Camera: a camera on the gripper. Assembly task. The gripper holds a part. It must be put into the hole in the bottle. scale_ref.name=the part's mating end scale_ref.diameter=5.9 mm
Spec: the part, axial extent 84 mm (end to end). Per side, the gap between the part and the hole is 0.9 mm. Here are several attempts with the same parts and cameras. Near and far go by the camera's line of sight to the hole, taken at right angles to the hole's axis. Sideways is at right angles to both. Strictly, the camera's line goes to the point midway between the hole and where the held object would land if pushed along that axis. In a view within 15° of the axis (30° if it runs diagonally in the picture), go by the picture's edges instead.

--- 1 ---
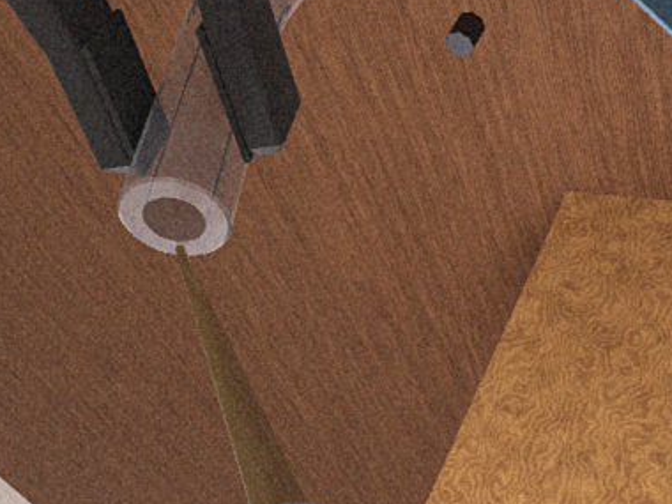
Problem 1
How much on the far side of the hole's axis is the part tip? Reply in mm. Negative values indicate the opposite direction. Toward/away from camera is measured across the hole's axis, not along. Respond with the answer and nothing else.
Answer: 4.5

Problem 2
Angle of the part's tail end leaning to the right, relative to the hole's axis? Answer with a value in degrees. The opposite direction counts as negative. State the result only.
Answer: 27

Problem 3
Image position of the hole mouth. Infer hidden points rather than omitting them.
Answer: (174, 219)

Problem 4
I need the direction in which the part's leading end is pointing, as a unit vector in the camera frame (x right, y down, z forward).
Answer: [-0.41, -0.73, 0.55]

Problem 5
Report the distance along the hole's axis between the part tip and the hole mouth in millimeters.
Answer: 0.4 mm

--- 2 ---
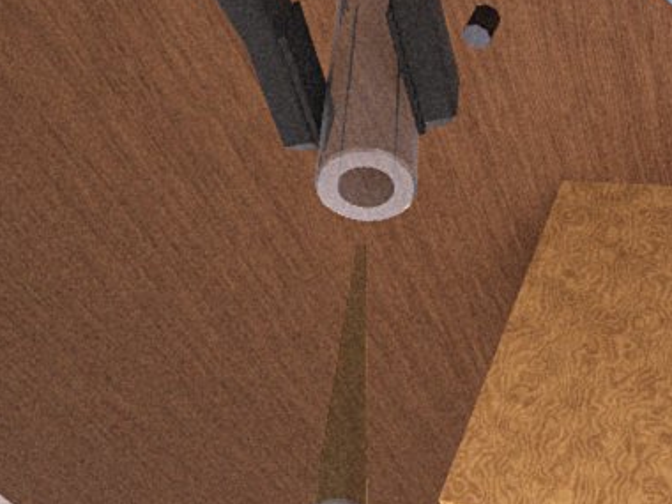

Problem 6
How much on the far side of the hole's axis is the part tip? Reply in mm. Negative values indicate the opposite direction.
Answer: 2.1

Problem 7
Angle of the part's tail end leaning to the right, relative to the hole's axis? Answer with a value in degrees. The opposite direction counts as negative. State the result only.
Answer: 0

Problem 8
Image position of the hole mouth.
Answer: (365, 187)

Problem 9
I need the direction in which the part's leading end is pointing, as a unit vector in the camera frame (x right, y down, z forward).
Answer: [0.02, -0.74, 0.67]

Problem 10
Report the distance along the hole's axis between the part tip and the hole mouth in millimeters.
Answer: 8.6 mm

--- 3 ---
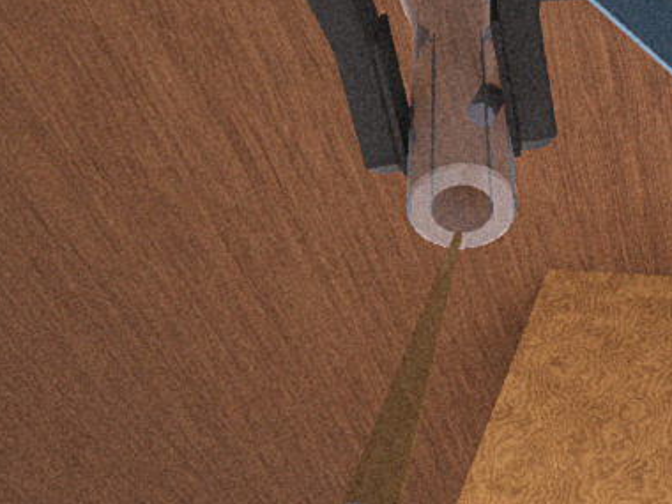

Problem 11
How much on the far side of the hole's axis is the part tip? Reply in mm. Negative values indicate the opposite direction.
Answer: 4.0

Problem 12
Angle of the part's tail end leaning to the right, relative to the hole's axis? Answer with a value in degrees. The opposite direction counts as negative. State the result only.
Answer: -15

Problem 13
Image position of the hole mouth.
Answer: (461, 209)

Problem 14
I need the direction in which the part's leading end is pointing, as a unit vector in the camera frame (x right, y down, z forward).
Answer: [0.27, -0.77, 0.57]

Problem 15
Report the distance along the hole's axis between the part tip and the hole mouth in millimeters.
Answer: 0.3 mm

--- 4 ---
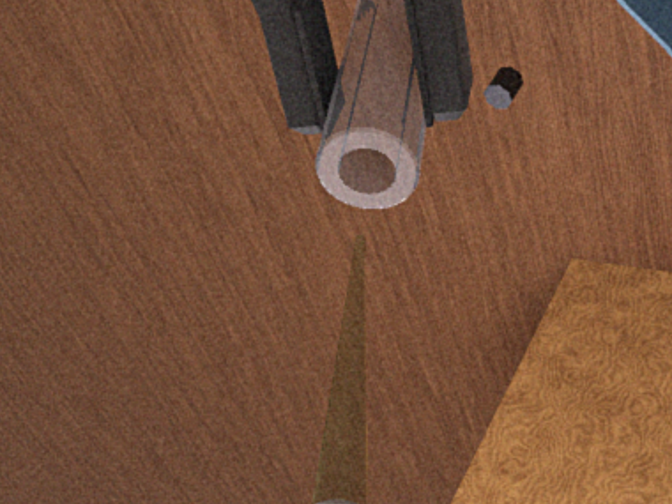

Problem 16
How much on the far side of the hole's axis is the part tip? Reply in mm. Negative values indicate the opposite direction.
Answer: 4.8

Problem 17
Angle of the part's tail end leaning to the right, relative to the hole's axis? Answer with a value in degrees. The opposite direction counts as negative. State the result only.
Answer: 5

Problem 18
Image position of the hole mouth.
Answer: (367, 171)

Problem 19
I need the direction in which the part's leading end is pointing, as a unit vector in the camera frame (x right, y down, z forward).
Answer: [0.02, -0.76, 0.65]

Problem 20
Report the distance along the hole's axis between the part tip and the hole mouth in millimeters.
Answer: 7.6 mm

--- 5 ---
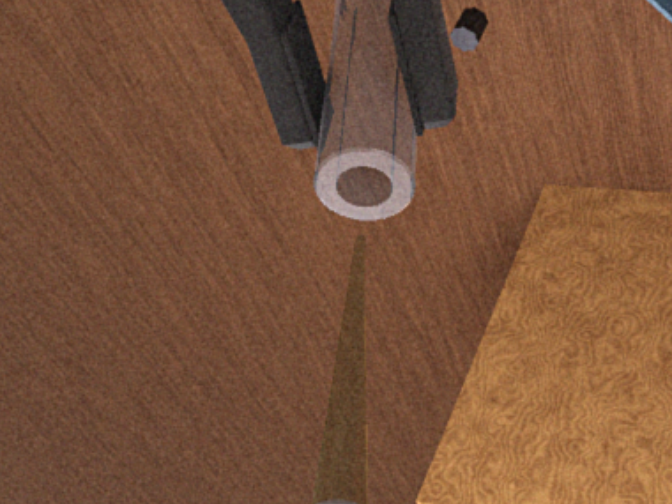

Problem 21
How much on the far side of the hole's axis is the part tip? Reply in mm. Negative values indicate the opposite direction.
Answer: 0.0

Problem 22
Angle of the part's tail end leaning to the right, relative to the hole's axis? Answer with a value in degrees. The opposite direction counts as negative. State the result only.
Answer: 0

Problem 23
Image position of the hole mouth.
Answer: (364, 187)

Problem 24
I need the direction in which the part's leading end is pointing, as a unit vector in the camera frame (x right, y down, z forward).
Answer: [0.02, -0.76, 0.65]

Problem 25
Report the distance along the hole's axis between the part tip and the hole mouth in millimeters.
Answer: 9.4 mm

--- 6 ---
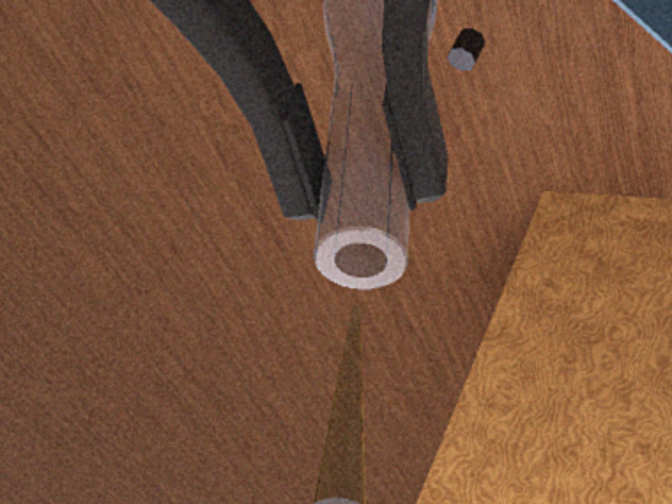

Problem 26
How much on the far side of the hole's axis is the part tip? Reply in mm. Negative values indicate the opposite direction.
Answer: -0.7

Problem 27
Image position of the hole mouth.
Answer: (360, 260)

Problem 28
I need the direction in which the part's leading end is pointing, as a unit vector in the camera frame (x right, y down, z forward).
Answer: [0.00, -0.55, 0.84]

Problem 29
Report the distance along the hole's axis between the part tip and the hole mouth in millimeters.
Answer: 9.5 mm

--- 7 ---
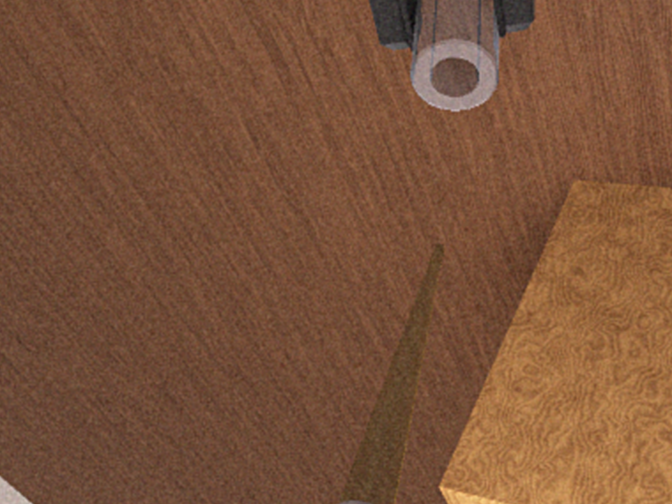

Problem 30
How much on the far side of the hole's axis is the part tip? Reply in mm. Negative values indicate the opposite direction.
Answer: -2.6

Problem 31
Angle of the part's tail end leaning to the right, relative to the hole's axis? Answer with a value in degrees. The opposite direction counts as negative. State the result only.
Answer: -9

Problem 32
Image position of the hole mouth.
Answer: (454, 77)

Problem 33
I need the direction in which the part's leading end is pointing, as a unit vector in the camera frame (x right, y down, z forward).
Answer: [0.22, -0.74, 0.63]

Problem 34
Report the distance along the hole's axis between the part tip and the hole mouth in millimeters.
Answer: 38.1 mm

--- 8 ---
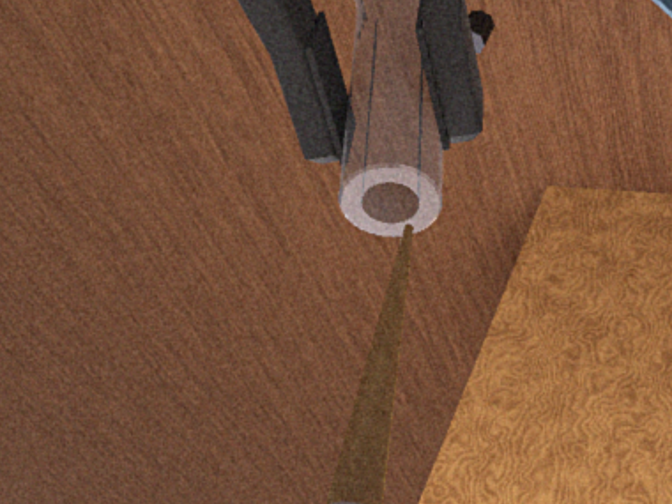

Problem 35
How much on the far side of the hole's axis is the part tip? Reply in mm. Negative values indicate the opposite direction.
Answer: -2.5

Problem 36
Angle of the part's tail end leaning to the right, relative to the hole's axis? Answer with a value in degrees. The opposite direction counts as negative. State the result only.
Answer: -7

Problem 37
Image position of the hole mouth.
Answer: (390, 203)

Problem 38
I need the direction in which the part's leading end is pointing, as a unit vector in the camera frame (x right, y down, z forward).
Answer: [0.15, -0.80, 0.59]

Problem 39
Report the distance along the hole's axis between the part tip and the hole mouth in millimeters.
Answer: 6.5 mm
